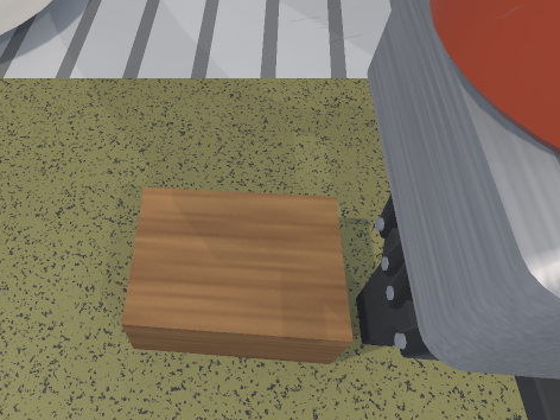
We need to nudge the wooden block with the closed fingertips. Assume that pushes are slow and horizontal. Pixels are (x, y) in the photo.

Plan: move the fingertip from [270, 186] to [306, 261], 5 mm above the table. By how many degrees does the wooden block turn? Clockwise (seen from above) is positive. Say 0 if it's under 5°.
31
